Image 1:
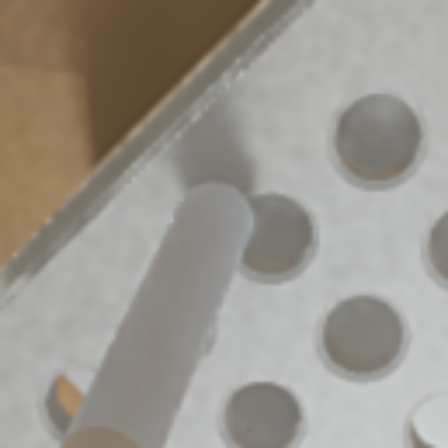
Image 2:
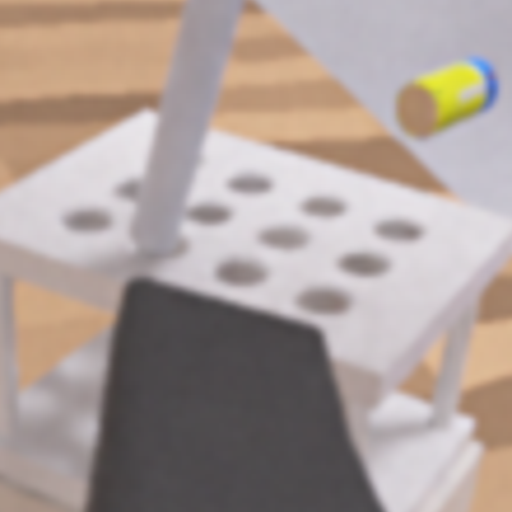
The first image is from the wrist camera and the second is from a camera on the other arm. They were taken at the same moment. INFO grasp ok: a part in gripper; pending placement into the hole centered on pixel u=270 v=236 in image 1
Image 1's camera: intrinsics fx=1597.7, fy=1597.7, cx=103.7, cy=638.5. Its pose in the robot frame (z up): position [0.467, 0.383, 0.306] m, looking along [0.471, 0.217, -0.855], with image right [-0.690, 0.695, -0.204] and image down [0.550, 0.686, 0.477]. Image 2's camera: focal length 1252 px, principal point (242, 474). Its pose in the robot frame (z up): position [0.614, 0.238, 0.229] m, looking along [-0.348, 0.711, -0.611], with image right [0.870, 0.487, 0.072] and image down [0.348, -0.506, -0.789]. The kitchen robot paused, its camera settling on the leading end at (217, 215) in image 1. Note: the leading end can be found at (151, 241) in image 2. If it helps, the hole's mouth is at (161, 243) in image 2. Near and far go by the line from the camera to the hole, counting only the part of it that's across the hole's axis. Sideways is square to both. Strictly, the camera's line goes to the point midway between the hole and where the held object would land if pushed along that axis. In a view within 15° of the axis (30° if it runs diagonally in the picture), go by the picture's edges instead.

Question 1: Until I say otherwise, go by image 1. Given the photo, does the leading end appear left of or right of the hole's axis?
Left

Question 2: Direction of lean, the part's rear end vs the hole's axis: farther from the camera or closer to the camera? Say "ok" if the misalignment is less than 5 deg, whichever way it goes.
Farther

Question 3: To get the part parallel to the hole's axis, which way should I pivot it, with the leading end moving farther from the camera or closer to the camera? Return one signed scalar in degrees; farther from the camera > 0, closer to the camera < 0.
+12
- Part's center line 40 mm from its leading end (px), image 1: (130, 407)
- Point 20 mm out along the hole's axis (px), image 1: (247, 288)
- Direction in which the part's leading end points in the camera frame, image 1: [0.25, -0.63, 0.73]
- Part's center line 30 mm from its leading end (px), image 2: (197, 68)
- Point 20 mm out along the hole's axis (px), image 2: (165, 131)
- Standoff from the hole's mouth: 0.0035 m
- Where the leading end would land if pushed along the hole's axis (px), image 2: (151, 260)
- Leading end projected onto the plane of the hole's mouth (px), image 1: (221, 207)

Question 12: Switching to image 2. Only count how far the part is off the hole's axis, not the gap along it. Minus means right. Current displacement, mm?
1.6 mm

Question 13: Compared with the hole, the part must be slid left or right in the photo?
Right
